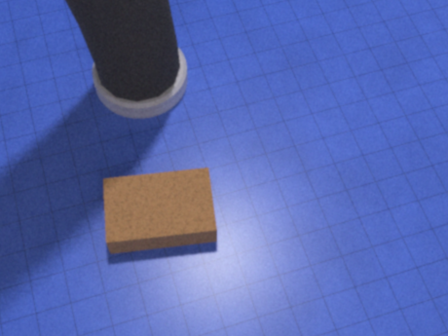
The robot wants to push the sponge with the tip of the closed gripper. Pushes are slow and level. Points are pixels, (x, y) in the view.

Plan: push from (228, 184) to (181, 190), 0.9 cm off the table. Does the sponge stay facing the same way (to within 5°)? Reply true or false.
false
